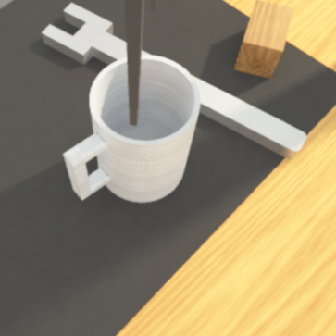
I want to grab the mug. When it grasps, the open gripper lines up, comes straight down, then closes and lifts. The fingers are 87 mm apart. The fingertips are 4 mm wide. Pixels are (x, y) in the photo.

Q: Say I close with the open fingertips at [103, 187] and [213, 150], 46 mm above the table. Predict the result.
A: It slips out as the fingers close.
